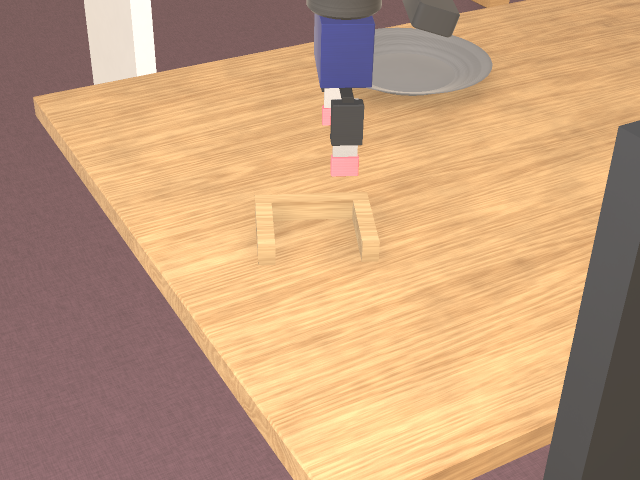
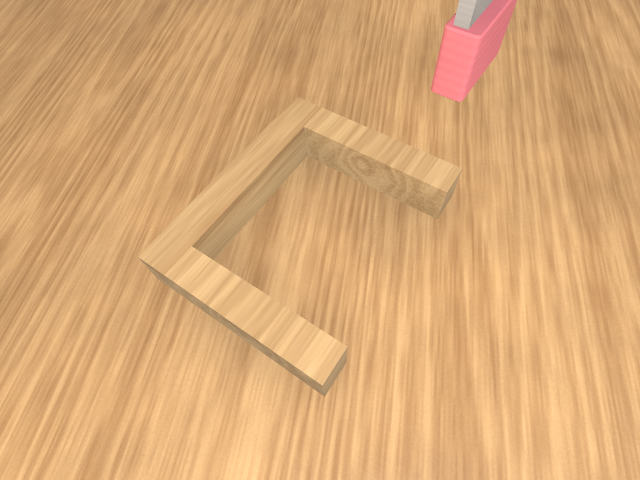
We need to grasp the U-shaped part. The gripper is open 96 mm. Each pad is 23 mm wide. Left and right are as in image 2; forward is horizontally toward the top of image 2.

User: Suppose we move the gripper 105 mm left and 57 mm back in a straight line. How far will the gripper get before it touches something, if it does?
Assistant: All the way
